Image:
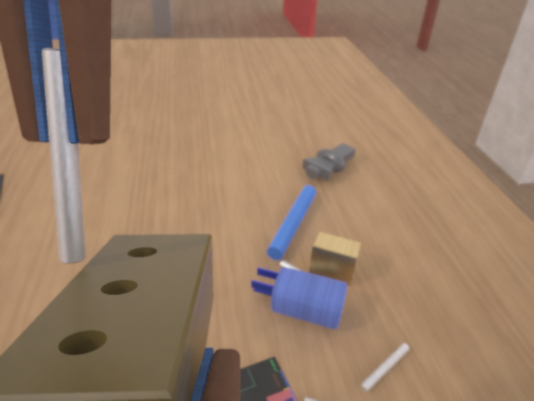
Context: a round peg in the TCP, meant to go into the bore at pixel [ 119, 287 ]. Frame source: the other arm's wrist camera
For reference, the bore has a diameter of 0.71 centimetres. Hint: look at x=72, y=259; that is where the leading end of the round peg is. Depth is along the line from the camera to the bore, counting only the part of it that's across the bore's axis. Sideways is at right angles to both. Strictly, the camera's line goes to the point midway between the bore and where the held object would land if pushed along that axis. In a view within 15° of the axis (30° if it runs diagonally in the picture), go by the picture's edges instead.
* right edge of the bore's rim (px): x=137, y=284
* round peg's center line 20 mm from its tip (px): x=66, y=172
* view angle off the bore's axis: 66.5°
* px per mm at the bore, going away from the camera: 2.0
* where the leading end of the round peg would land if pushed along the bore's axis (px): x=73, y=266
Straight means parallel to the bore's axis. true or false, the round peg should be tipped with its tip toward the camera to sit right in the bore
true
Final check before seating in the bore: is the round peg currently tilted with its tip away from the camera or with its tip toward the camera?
It is tilted with its tip 1.5° away from the camera.
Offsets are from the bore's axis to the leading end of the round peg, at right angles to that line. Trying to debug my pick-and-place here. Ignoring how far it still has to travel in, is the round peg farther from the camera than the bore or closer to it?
Farther
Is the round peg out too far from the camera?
Yes
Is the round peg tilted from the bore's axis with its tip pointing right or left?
left
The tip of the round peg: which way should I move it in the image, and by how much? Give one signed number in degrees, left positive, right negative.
-1.6°
